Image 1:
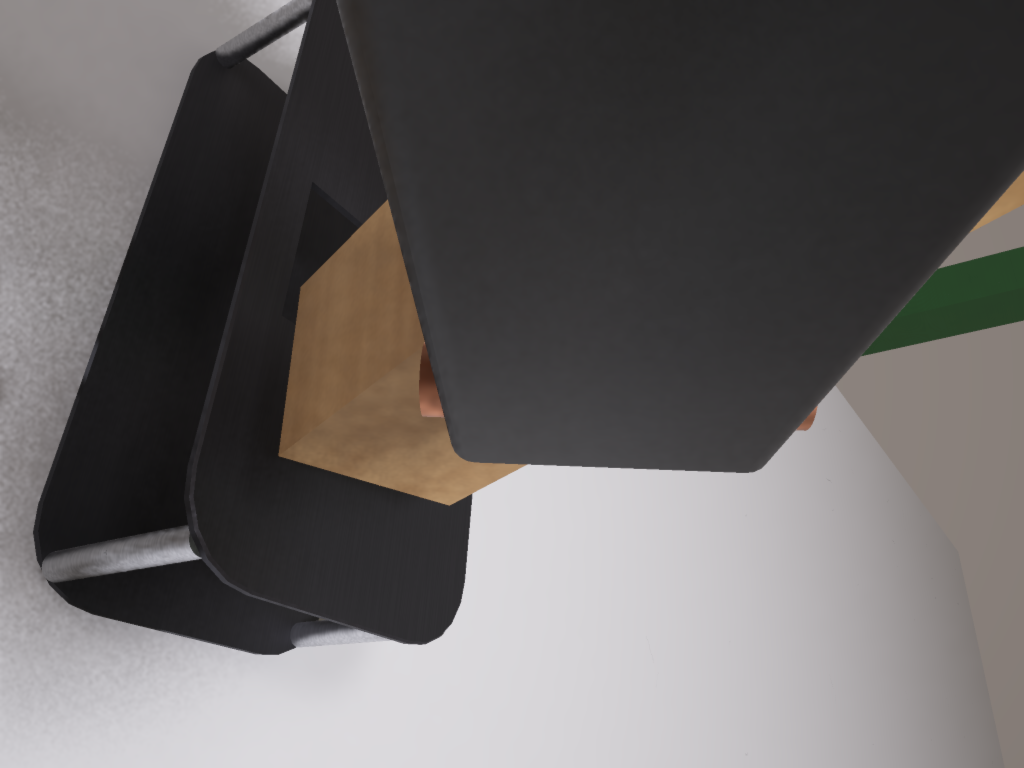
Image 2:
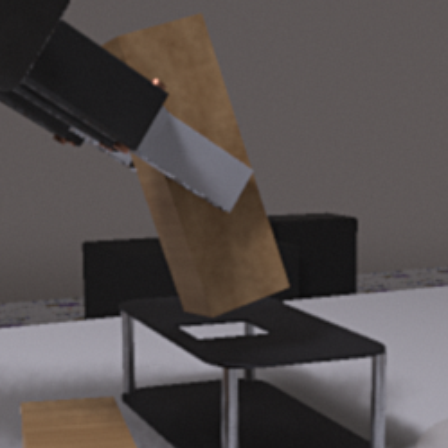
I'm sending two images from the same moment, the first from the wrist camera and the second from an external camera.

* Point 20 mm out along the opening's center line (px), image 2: [222, 273]
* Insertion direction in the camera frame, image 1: [-0.84, 0.21, 0.50]
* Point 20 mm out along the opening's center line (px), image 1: [441, 256]
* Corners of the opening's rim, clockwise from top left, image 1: [312, 181], [412, 266], [395, 389], [281, 315]
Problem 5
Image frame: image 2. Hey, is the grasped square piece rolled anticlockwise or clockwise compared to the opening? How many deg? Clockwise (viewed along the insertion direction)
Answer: Anticlockwise, 1°
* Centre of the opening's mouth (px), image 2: [223, 328]
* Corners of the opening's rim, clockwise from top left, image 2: [173, 323], [245, 318], [275, 332], [198, 338]
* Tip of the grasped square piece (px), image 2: [236, 299]
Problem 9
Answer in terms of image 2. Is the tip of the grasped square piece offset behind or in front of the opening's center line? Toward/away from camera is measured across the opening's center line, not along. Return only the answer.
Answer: In front
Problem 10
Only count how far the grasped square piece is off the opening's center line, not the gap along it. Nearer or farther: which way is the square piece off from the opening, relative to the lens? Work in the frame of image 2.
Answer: Nearer
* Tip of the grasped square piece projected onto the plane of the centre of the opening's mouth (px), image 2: [236, 344]
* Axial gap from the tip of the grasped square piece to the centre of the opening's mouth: 16 mm
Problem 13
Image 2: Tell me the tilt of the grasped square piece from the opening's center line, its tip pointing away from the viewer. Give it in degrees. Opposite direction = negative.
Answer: 1
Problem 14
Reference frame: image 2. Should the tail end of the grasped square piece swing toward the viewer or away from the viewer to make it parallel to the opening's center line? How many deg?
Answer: Away, 1°
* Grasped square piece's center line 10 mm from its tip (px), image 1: [413, 369]
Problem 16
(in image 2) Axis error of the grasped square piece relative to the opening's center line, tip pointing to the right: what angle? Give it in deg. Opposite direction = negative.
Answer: 18
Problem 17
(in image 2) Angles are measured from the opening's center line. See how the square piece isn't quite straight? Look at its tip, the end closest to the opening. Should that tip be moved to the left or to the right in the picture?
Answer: Left
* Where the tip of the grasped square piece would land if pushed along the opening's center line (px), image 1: [302, 417]
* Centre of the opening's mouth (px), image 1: [354, 288]
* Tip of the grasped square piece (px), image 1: [375, 396]
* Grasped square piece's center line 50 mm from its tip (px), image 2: [188, 155]
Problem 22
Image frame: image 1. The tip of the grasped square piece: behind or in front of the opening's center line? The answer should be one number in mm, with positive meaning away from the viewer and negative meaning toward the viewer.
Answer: -23
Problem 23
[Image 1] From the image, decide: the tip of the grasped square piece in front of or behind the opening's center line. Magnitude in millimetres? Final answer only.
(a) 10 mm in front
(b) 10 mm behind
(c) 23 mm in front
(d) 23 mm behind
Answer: c
